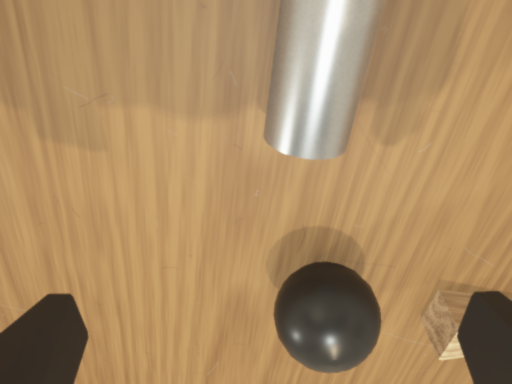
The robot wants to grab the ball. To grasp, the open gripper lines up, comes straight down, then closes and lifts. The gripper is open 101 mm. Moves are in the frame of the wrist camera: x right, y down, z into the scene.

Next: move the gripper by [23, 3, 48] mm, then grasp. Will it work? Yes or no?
No

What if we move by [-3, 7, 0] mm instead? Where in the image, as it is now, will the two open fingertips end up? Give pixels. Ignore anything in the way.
[70, 342] and [454, 341]
